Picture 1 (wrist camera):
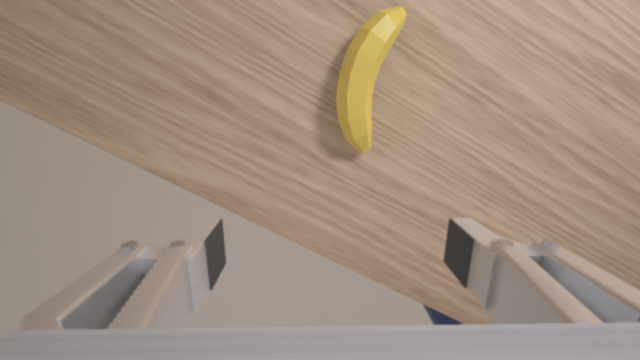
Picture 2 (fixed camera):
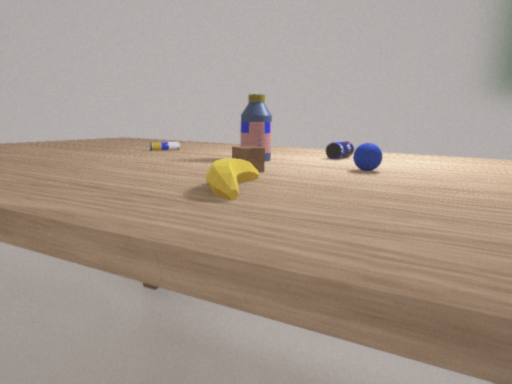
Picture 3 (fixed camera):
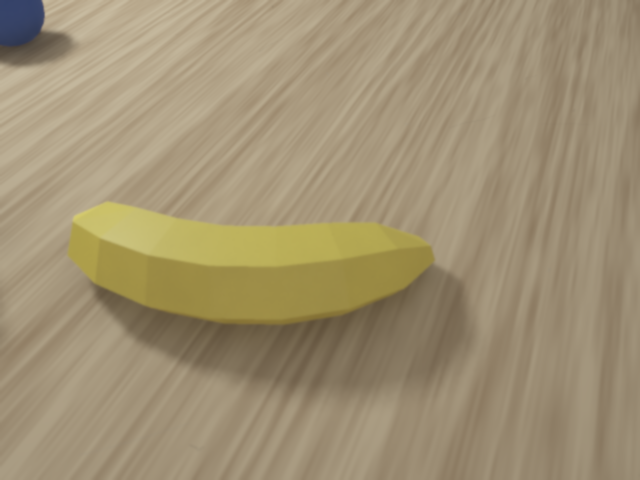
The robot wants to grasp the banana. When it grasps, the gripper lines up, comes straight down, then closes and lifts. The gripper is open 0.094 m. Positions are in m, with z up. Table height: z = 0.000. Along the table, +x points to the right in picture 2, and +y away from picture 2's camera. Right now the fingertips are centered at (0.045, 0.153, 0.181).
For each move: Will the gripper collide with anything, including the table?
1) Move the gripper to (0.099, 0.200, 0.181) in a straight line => No
